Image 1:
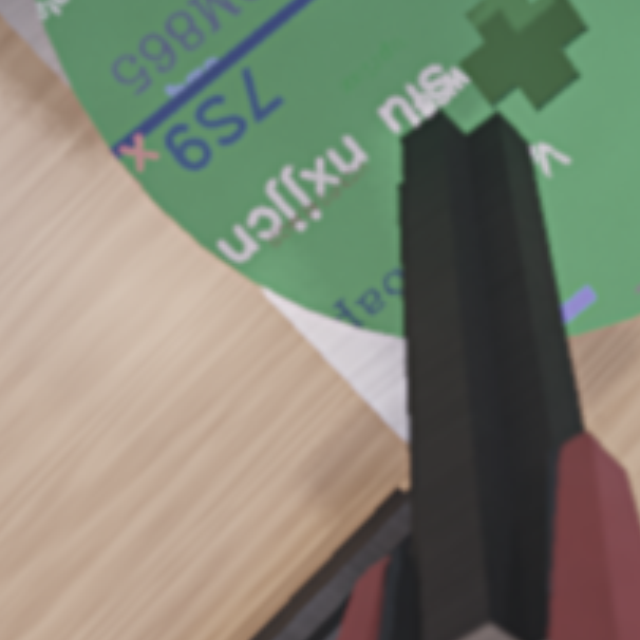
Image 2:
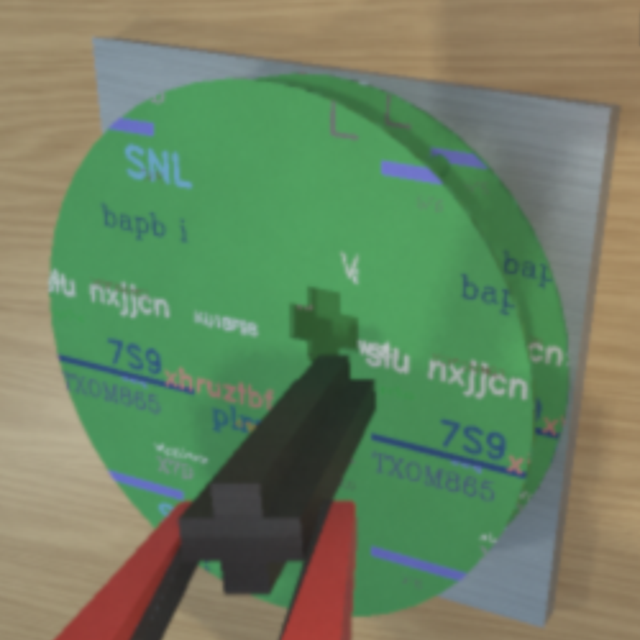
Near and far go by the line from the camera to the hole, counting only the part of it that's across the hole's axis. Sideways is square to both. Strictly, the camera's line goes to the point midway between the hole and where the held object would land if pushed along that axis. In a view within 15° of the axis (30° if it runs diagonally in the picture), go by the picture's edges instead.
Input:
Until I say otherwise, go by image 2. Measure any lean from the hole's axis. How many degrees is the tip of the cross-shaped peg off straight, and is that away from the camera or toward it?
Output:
20°, away from the camera
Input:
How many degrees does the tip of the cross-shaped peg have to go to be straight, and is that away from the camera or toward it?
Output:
20°, toward the camera
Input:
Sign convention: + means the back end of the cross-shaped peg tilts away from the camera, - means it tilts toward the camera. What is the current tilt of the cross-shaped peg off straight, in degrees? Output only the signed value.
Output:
-20
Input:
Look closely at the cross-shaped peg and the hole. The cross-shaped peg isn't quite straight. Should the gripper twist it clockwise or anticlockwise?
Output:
clockwise
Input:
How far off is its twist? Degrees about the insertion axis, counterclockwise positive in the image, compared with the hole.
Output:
+6
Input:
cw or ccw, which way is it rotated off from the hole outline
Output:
ccw
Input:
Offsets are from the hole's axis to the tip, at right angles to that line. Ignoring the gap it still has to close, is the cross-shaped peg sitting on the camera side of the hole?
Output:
Yes
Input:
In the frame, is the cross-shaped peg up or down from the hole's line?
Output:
It's down from the line in the frame.
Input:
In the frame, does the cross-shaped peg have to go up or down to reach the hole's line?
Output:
It has to go up in the frame.
